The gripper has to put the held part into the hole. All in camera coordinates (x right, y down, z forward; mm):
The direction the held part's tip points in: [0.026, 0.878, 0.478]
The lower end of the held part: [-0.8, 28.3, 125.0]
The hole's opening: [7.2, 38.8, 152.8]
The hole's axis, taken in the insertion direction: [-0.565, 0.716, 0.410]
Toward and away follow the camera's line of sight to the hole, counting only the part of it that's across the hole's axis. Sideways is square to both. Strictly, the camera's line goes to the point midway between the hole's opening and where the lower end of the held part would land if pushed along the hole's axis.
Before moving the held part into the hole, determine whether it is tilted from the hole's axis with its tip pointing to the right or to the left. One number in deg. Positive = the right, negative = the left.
31.5
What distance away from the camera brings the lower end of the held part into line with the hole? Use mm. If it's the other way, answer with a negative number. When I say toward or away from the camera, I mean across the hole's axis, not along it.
26.1
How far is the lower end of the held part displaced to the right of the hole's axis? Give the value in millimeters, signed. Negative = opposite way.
-7.8
